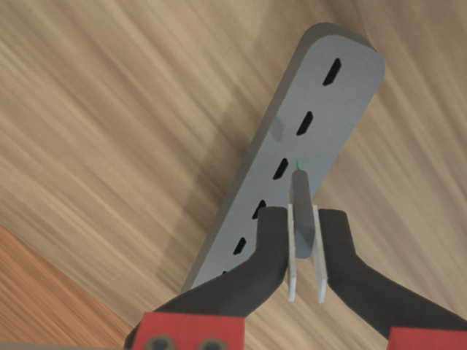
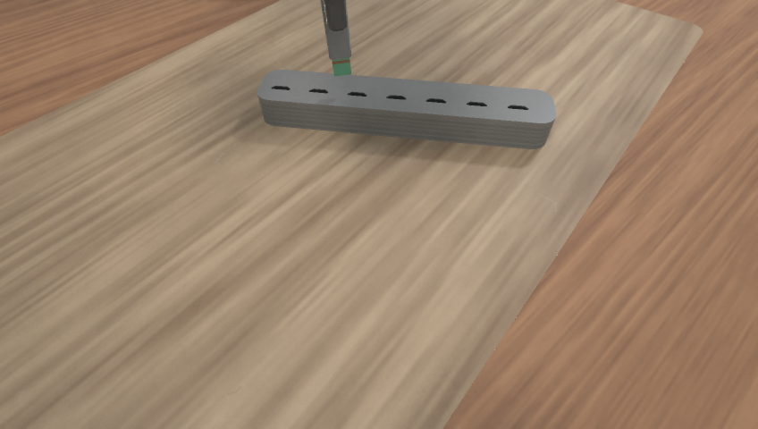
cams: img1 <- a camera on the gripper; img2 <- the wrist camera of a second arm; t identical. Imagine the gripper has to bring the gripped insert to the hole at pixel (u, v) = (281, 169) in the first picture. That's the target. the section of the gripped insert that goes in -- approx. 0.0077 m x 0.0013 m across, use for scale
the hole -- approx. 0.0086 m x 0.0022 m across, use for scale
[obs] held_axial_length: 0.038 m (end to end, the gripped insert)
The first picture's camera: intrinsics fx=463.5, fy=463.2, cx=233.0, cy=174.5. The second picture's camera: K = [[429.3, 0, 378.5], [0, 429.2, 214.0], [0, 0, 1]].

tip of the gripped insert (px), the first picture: (297, 168)
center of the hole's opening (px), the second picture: (357, 94)
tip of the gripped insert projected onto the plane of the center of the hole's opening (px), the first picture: (294, 155)

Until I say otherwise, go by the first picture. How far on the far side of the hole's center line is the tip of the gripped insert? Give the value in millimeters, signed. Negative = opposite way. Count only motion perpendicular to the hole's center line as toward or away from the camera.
-4.4

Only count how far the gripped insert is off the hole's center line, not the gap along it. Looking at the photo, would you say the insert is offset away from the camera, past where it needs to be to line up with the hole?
No
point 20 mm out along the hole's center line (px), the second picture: (355, 53)
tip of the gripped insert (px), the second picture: (342, 74)
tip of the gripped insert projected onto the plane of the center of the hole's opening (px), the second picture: (343, 90)
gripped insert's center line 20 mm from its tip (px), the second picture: (337, 33)

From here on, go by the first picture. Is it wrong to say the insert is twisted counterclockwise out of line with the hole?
No

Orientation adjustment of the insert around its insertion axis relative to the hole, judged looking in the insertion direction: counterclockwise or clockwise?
clockwise

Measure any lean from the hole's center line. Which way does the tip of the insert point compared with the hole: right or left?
Right

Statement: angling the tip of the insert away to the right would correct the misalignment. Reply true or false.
false
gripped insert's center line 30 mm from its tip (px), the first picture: (301, 224)

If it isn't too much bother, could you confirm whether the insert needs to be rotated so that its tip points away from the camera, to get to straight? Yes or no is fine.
No

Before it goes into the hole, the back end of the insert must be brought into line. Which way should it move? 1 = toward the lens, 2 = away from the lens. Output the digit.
2
